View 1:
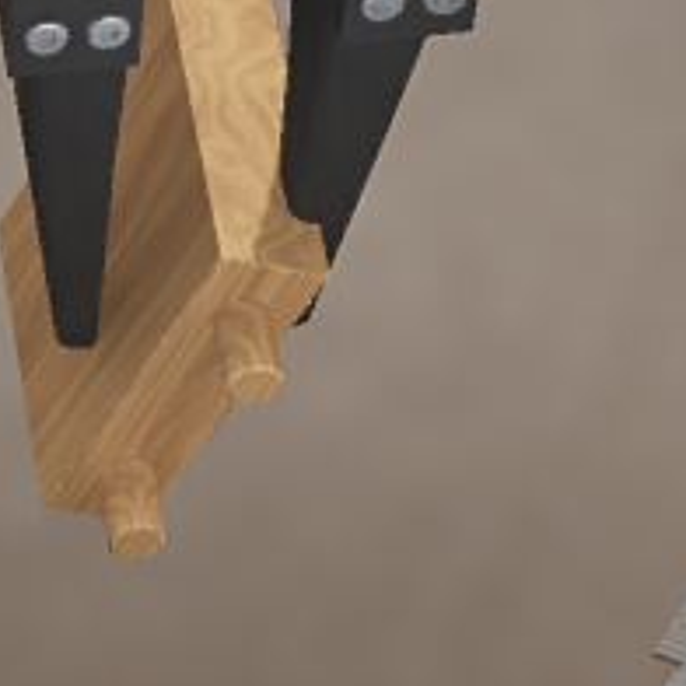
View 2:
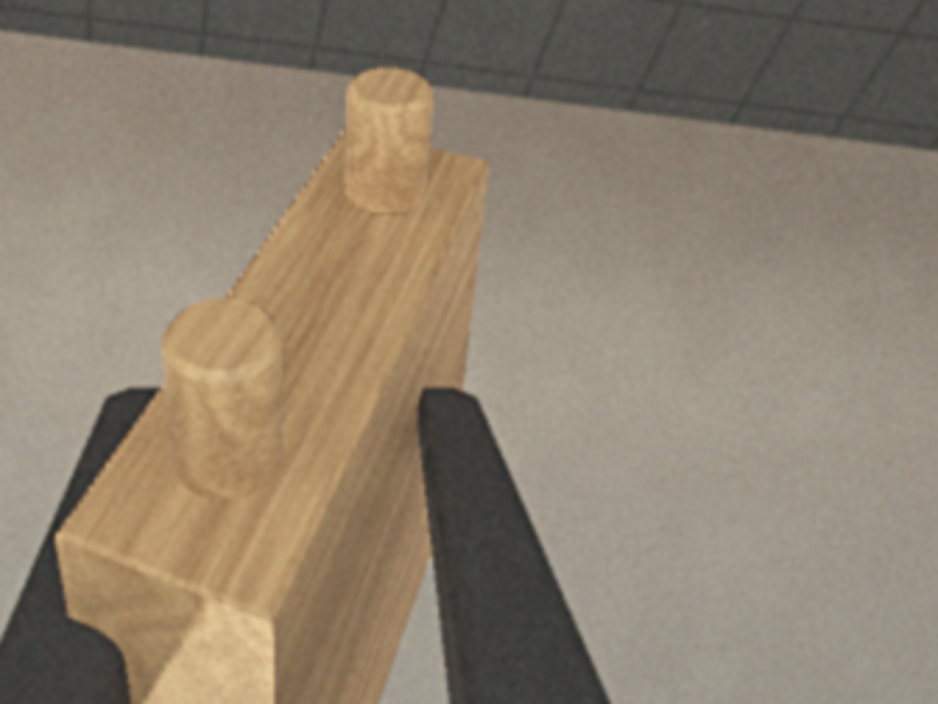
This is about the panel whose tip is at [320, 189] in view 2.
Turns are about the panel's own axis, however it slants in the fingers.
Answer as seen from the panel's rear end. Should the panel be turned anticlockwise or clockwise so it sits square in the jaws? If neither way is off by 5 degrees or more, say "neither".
Clockwise
